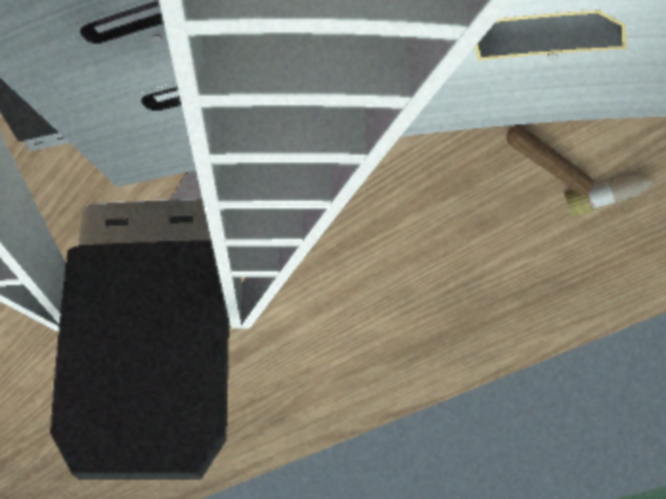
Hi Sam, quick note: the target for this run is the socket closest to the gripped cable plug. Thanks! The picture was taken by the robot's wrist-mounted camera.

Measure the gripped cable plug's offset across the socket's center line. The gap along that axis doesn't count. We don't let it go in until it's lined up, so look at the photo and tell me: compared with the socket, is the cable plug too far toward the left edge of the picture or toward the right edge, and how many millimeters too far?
Toward the left edge, 3.9 mm

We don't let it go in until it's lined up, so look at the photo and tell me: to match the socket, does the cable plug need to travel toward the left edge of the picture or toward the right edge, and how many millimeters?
Toward the right edge, 3.9 mm

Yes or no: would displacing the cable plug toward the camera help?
No

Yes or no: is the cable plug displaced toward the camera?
Yes

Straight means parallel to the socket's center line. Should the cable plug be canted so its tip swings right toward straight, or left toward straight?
Right

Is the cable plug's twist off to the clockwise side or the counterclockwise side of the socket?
clockwise

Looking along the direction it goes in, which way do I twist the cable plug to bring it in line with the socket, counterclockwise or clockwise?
Twist it 22° counterclockwise.

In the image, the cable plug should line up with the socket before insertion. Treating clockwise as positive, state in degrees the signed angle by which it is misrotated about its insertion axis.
+22°
